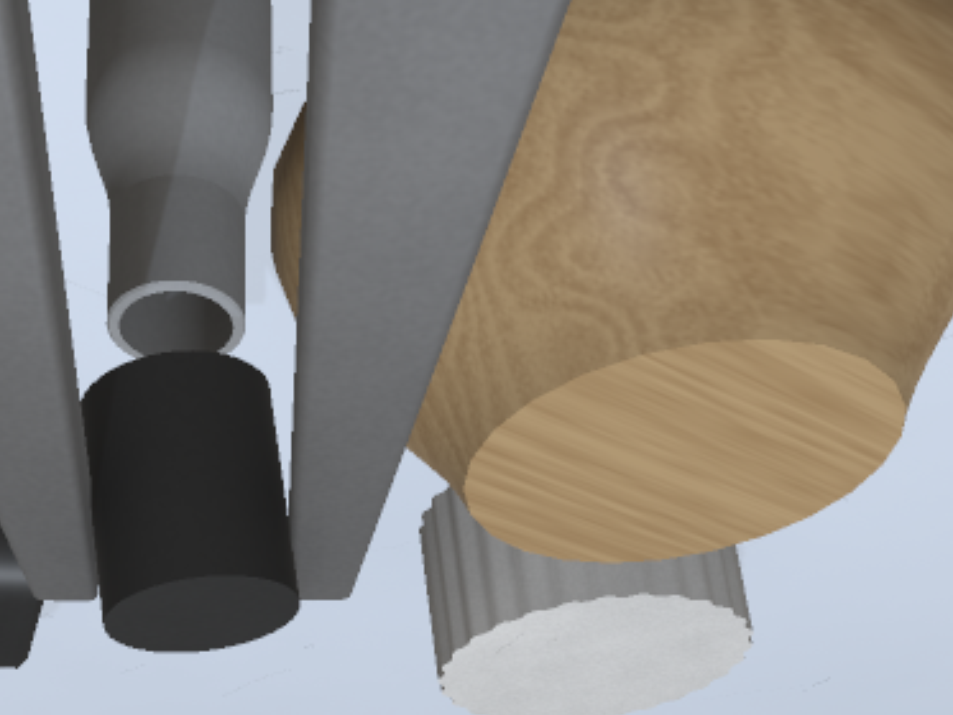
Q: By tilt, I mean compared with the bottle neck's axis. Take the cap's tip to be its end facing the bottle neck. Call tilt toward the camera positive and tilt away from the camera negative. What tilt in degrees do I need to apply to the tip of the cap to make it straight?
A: -7°
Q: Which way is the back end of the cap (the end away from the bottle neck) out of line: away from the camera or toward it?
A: Away from the camera
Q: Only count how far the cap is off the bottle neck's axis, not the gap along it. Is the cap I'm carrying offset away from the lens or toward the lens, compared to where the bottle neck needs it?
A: It's offset toward the lens.
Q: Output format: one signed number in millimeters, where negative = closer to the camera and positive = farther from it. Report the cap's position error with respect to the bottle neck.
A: -1
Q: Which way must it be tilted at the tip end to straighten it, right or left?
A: right
